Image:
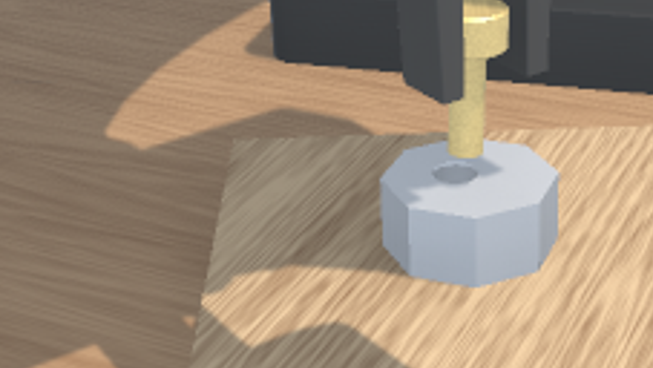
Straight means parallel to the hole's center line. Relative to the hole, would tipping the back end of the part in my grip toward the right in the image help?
No

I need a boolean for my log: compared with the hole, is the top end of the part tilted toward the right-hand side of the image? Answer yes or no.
yes

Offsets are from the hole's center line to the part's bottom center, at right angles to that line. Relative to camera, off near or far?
Near

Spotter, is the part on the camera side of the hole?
Yes

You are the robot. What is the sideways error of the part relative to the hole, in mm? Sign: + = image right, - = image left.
+2.2 mm

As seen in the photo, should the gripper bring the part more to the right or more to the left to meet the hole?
It should bring it more to the left.

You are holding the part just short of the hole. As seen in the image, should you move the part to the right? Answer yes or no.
No
